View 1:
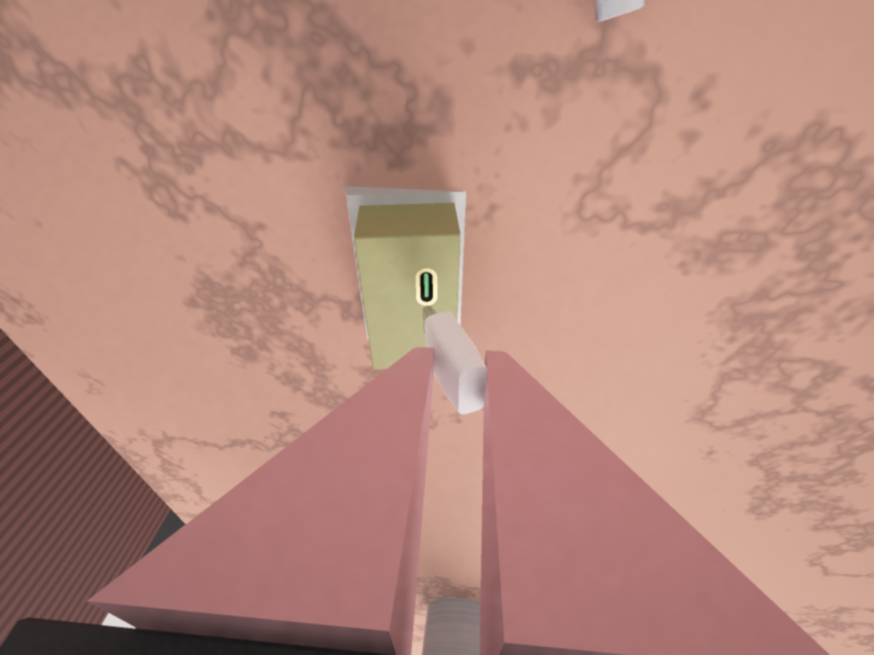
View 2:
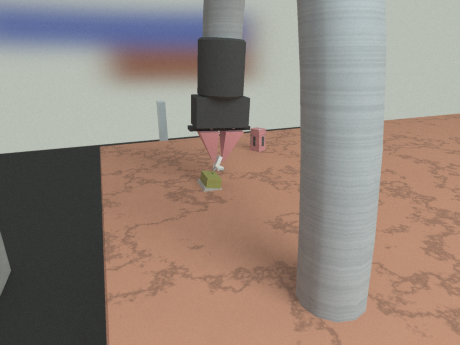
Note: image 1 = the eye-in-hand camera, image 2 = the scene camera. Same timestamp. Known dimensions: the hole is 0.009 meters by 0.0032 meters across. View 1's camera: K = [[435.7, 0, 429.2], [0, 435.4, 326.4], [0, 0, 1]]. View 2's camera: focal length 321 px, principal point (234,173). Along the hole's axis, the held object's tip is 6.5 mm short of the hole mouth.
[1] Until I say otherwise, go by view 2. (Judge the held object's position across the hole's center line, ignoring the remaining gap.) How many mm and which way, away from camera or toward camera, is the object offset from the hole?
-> 4.1 mm toward the camera.
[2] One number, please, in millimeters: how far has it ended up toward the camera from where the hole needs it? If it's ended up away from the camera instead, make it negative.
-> +4.1 mm
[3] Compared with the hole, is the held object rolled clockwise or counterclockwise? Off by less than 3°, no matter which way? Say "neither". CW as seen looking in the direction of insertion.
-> neither
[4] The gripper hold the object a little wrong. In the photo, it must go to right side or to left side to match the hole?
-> Left side
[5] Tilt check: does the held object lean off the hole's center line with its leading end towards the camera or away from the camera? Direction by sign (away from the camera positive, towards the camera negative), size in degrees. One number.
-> -10
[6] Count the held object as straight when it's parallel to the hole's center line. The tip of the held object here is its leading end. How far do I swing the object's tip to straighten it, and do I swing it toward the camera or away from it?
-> 10°, away from the camera
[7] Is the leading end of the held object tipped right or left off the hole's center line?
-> Left
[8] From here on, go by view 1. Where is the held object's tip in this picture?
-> (427,319)
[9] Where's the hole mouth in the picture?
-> (426,287)
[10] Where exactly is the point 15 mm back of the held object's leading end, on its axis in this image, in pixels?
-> (452,359)
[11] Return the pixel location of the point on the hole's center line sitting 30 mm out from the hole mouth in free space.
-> (432,383)
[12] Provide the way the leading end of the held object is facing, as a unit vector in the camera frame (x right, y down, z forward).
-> [-0.35, -0.56, 0.75]
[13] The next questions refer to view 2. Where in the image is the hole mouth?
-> (212,173)
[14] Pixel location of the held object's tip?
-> (213,170)
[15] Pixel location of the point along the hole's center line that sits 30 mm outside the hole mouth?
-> (215,155)
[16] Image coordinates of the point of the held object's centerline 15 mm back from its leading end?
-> (217,161)
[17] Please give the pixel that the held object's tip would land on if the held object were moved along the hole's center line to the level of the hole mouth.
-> (213,174)
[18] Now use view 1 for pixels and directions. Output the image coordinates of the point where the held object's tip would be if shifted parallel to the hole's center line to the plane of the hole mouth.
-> (426,301)
